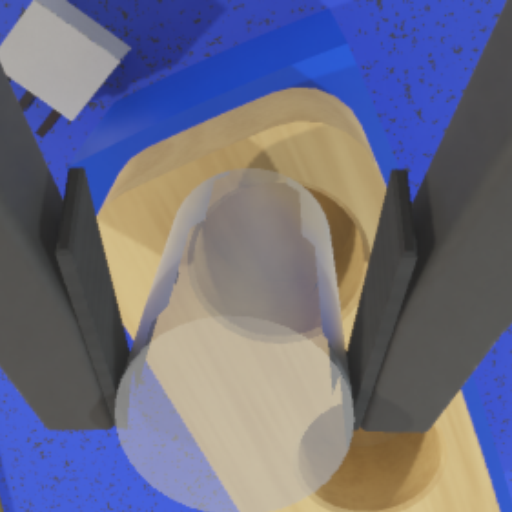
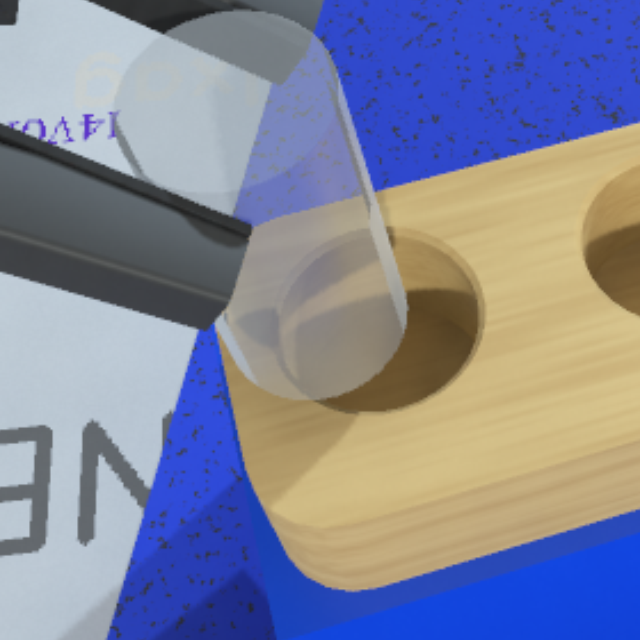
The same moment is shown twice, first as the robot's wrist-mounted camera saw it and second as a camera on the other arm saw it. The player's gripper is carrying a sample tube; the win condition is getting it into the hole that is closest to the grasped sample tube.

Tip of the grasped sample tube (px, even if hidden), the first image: (250, 241)
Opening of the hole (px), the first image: (279, 265)
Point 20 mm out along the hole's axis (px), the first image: (279, 321)
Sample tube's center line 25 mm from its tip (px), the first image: (244, 309)
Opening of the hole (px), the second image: (378, 317)
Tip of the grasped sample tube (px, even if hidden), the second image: (318, 321)
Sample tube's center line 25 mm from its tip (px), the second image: (279, 227)
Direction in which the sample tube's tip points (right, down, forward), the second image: [0.04, 0.51, 0.86]
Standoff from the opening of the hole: 5.6 mm
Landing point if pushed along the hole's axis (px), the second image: (325, 340)
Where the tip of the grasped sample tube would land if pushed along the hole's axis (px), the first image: (251, 228)
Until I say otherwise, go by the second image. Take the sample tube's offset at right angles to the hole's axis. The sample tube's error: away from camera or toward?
Toward the camera.
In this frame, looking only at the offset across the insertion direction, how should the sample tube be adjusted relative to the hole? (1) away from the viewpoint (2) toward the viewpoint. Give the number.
1
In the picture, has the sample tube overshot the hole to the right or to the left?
It has overshot to the left.
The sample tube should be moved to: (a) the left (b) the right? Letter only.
b
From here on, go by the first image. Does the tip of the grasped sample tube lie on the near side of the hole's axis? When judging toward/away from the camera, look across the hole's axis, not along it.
Yes
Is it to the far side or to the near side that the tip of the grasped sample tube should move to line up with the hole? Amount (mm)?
6.6 mm to the far side
